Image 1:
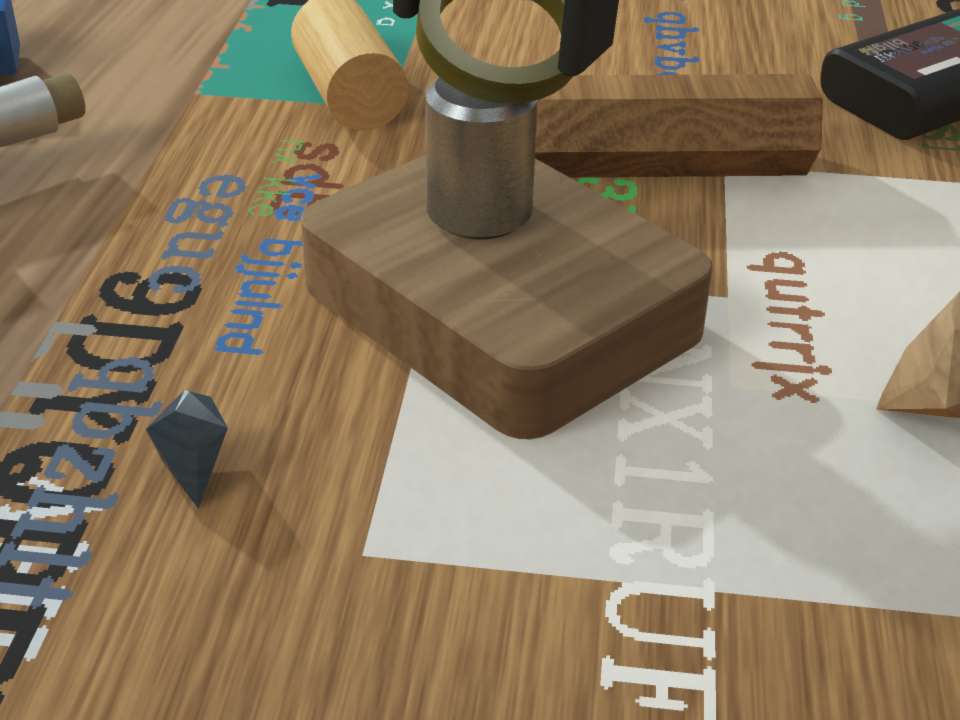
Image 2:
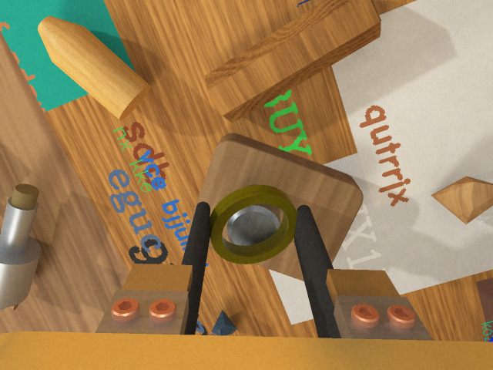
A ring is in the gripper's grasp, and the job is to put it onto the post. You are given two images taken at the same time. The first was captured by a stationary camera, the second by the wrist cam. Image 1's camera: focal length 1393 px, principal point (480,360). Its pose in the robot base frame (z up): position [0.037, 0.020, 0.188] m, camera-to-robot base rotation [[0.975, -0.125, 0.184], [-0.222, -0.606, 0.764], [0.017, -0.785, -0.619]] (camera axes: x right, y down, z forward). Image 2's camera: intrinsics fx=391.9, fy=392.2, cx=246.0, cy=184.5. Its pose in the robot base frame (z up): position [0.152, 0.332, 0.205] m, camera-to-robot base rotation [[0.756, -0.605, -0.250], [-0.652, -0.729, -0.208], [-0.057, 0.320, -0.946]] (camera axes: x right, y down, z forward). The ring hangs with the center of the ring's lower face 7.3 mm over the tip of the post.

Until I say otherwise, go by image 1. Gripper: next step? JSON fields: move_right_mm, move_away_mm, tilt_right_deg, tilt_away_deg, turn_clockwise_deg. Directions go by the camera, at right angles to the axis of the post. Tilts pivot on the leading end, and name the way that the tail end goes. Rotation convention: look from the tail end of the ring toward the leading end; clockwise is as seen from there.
{"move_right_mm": -3.5, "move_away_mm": -8.2, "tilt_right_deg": -8, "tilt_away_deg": 23, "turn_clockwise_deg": 0}

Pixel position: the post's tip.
(481,86)

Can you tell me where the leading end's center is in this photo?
(499,37)

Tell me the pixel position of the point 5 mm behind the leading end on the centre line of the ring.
(503,21)

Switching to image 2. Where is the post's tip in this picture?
(253,232)

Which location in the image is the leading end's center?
(251,220)

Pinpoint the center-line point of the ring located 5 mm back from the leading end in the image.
(254,228)

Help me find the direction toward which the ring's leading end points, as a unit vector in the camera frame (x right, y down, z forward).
[-0.25, -0.56, 0.79]

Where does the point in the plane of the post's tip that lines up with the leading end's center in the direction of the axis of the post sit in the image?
(252,213)

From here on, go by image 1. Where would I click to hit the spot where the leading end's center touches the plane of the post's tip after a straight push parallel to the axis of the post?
(498,69)

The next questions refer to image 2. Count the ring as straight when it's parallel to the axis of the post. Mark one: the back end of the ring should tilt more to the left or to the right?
left

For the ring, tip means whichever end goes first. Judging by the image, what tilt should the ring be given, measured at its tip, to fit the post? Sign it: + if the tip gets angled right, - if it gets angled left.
19°
